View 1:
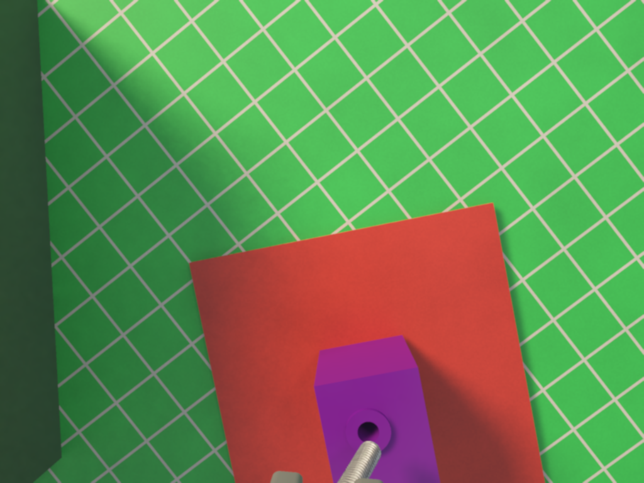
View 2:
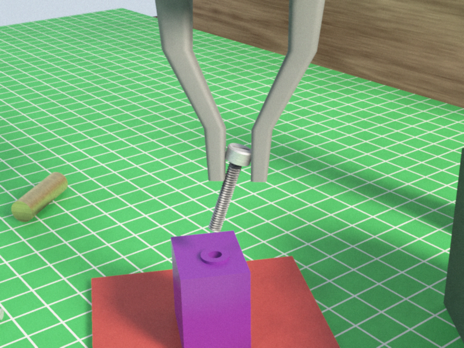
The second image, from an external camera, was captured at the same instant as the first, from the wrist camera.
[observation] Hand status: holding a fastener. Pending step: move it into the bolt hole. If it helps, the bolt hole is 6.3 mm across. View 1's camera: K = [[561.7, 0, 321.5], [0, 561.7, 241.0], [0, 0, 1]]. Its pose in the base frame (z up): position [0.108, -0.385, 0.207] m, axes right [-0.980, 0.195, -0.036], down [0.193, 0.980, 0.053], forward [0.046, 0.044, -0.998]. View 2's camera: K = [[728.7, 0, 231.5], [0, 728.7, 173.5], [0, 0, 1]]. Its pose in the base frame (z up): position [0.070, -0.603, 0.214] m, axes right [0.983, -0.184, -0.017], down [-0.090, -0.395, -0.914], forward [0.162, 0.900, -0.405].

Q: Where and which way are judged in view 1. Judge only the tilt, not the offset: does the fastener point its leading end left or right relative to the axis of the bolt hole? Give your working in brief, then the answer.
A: Leading end at [370, 451]
10 mm back along its center line: [359, 469]
If it were straight, that would be at [372, 468]
The difference has a component of 12.7 px left
At about 4.03 px/mm, that's 12.7 / 4.03 = 3.2 mm
Its rear end leans asin(3.2 / 10) = 19° that way, so its leading end points right
Final answer: right
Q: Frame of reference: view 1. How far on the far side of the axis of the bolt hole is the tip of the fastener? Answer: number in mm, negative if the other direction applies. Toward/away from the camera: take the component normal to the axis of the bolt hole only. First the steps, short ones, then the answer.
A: View 1: leading end at [370, 451], bolt hole at [368, 432]
View 2: leading end at [214, 229], bolt hole at [215, 254]
Let g be the gap along the axis, d the offset away from view 1's camera, and s the offset to the right in view 1
s ≈ 0.0 mm
In view 1 it looks 4.8 mm out along the axis: 0.37 g + 0.93 d = 4.8
In view 2 it looks 11.1 mm out along the axis: 0.86 g + 0.5 d - 0.04 s = 11.1
Solving: g = 12.9 mm, d = 0.0 mm
Final answer: 0.0
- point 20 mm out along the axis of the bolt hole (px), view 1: [372, 463]
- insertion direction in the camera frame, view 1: [0.04, -0.05, 1.00]
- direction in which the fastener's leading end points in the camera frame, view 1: [0.35, -0.10, 0.93]
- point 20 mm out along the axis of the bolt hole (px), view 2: [213, 214]
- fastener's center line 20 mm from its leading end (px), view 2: [227, 189]
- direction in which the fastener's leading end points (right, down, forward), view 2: [-0.30, 0.89, 0.34]
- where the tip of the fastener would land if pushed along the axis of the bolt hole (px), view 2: [215, 254]
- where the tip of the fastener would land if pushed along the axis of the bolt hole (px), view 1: [368, 432]
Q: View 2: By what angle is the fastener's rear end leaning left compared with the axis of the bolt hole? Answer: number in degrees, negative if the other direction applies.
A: -18
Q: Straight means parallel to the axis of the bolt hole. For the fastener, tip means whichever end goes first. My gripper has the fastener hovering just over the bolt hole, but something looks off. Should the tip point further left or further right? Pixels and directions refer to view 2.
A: Further right.
